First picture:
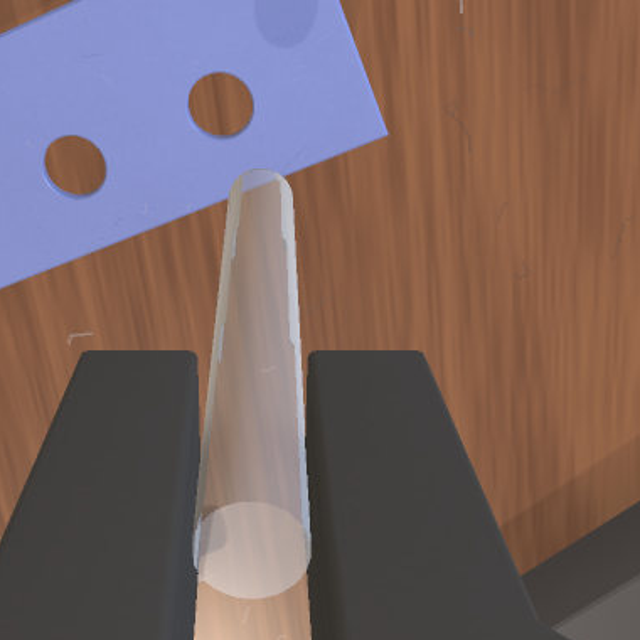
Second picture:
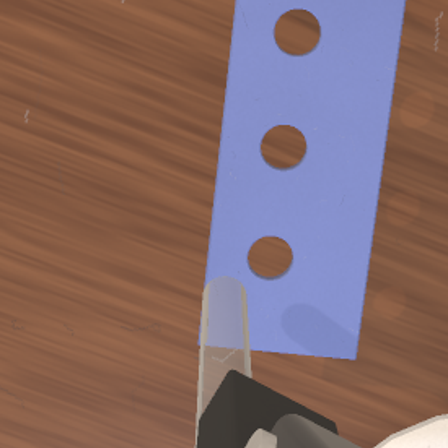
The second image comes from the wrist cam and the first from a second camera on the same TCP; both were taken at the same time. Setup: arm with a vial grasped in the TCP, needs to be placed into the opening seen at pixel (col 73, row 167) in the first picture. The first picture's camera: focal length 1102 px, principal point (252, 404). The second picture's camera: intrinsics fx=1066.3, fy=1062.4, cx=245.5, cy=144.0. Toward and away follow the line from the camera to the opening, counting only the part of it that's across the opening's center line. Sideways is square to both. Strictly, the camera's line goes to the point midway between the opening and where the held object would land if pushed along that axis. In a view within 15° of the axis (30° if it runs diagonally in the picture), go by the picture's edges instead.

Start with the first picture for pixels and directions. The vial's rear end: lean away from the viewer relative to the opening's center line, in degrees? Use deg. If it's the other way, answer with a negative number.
-1.2

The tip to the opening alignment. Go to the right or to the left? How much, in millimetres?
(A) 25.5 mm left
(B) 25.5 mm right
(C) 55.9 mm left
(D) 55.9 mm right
A

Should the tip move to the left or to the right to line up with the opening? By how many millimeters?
Left, 25.5 mm

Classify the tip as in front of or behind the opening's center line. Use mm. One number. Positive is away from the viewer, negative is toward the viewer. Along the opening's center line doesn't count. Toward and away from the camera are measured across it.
-12.8

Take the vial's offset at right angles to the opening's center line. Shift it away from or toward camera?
Away
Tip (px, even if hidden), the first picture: (260, 197)
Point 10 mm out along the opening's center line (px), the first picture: (59, 189)
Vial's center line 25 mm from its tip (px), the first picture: (258, 268)
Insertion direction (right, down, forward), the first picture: [0.05, -0.49, 0.87]
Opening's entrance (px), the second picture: (283, 147)
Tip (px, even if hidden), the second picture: (224, 295)
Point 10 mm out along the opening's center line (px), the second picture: (287, 157)
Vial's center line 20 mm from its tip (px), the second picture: (224, 336)
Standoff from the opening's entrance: 17.2 mm
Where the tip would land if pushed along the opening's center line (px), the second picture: (223, 268)
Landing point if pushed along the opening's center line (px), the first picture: (266, 159)
